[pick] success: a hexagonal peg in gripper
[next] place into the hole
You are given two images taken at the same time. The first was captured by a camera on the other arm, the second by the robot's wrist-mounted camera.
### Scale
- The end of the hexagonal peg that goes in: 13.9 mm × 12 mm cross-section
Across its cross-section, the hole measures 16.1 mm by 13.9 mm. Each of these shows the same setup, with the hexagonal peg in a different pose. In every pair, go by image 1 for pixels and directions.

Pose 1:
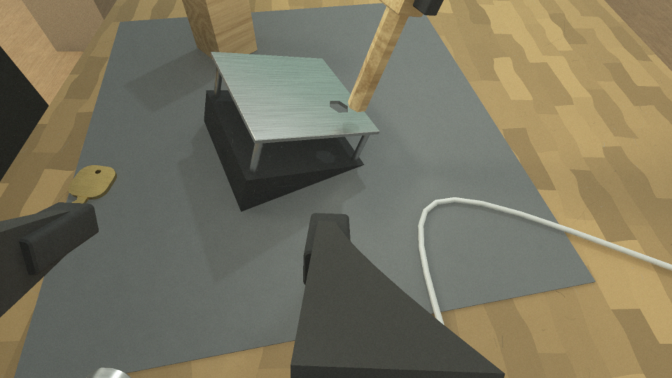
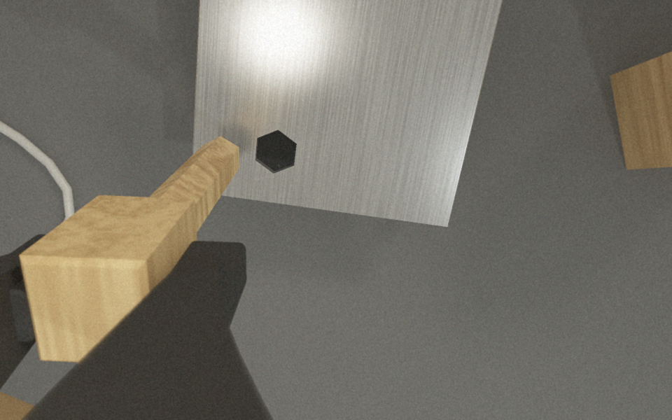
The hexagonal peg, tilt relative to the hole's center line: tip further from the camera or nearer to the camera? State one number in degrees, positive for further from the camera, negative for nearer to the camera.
0
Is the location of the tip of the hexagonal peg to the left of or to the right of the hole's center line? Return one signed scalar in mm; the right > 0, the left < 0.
+12
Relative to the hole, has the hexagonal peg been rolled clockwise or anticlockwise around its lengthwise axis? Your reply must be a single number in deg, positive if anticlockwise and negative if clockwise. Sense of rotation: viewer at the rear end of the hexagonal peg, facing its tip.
+6
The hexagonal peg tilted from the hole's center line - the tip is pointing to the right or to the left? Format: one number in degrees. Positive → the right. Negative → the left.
0
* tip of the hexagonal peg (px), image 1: (356, 107)

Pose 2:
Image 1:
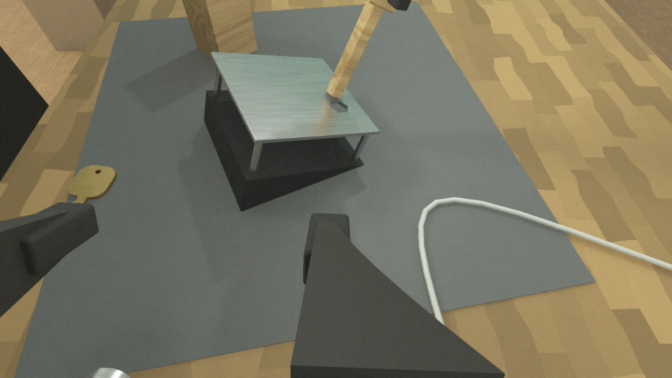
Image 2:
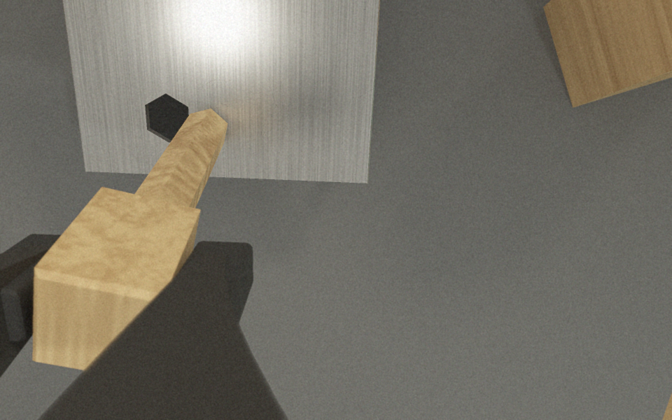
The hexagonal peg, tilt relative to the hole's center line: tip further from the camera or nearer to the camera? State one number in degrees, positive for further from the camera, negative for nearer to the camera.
-7
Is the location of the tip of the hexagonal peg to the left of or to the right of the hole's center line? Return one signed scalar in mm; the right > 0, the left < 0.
-7
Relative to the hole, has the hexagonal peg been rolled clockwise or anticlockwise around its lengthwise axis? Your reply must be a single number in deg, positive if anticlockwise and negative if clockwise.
-14
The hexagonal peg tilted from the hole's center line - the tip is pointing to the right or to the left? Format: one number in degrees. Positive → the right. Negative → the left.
-5
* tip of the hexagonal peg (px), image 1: (333, 93)

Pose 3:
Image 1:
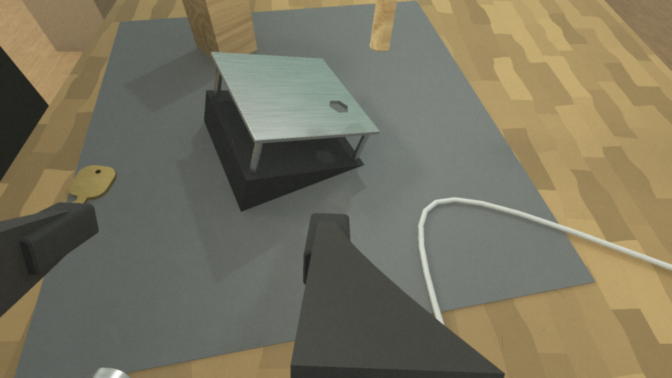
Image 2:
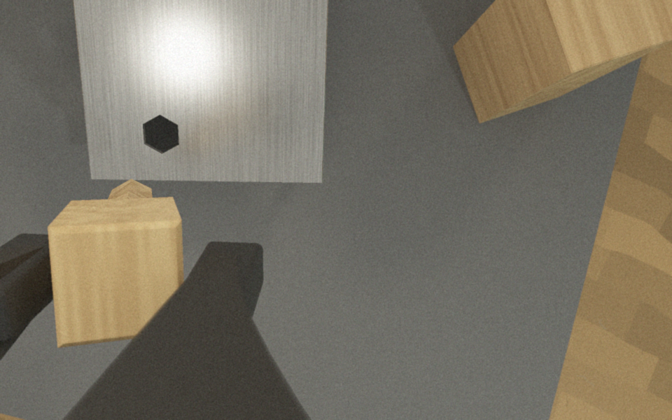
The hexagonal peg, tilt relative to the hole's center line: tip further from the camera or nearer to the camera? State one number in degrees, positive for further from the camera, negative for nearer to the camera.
-6
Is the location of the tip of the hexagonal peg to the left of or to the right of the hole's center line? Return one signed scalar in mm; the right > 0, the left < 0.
+11
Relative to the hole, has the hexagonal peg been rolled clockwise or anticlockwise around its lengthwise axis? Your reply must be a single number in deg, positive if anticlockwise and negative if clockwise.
0
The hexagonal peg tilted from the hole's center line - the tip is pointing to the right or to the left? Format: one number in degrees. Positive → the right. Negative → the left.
+15
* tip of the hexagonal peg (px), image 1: (379, 49)

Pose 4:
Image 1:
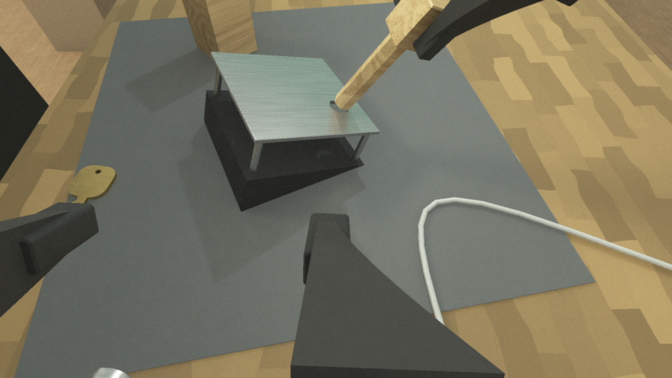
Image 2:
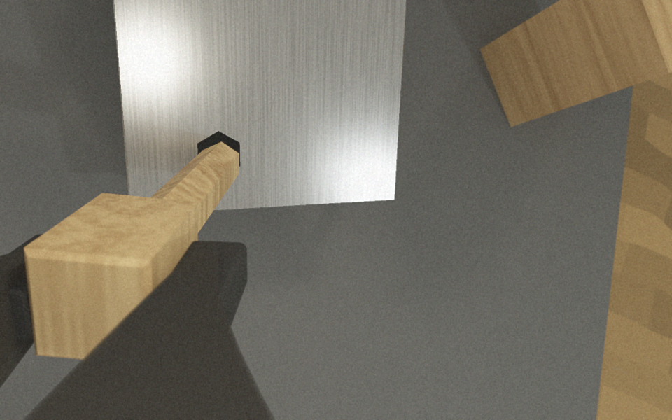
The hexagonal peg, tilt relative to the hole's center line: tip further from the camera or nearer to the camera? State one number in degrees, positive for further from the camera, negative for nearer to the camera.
+13
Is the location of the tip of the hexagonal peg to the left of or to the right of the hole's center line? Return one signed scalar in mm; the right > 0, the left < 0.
+1
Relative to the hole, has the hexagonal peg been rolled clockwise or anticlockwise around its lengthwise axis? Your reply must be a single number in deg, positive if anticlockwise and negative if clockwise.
-3
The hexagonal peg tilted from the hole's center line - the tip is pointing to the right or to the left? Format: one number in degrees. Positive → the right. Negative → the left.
-16
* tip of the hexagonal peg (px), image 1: (341, 103)

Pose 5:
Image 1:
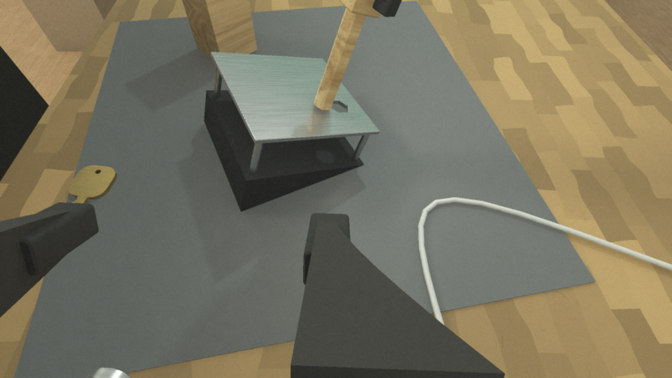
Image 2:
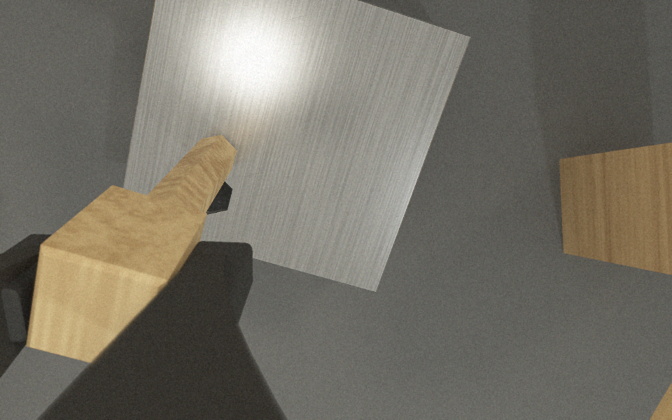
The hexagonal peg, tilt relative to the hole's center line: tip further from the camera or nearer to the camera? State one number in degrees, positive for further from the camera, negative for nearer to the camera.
-2
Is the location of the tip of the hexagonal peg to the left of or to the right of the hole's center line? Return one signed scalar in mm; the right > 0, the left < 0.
-11
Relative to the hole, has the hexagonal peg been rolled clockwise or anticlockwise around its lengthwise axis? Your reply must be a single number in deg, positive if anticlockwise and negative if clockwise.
-2
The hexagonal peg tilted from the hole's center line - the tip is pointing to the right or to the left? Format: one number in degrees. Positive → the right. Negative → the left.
0
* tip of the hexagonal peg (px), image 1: (322, 105)

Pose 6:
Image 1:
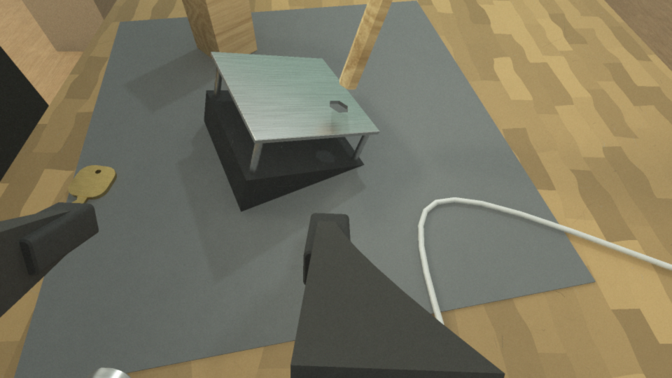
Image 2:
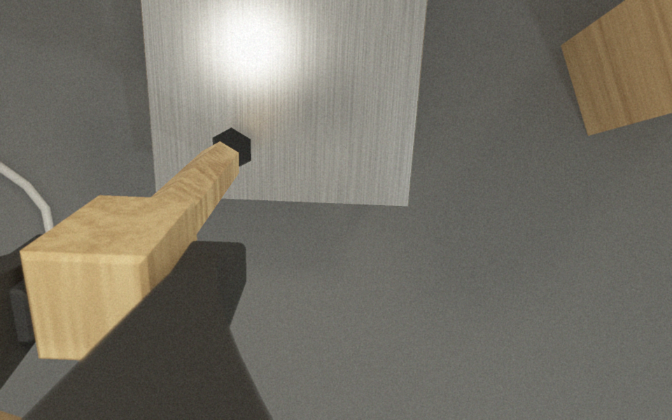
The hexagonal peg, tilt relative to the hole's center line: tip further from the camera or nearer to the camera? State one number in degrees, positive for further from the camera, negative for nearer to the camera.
0
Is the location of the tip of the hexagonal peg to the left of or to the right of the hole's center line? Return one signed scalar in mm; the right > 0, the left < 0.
0
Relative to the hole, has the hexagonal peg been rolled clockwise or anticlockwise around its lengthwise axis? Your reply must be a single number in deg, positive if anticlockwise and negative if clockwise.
0
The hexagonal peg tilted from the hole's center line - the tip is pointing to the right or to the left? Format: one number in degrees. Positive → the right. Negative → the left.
0
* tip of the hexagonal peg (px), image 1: (347, 85)
